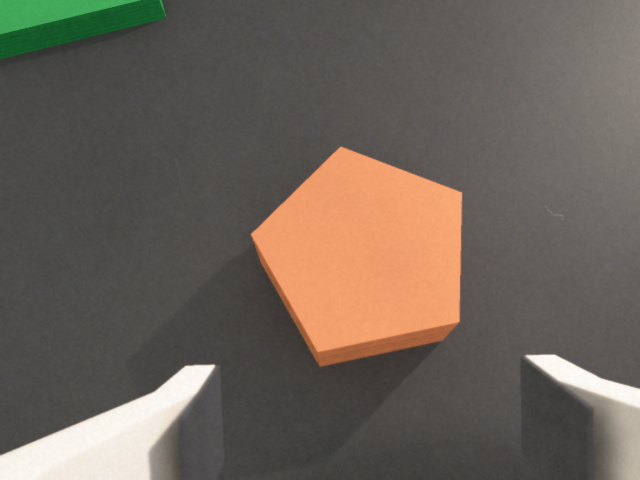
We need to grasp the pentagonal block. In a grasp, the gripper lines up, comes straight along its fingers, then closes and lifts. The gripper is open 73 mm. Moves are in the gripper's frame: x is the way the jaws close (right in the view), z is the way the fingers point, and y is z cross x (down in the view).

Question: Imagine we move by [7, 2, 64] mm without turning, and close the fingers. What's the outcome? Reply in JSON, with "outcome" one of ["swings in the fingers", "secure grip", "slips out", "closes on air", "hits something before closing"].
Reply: {"outcome": "secure grip"}

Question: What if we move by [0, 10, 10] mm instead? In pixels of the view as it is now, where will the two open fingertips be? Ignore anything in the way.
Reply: [230, 437] and [508, 428]

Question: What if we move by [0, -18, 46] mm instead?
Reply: [245, 306] and [470, 299]

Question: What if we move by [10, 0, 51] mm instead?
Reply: [280, 355] and [497, 349]

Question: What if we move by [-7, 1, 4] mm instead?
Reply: [198, 412] and [487, 403]

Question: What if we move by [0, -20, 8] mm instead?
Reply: [224, 324] and [508, 315]

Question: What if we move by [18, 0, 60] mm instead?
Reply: [302, 348] and [511, 342]

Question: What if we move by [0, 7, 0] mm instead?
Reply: [223, 441] and [520, 433]
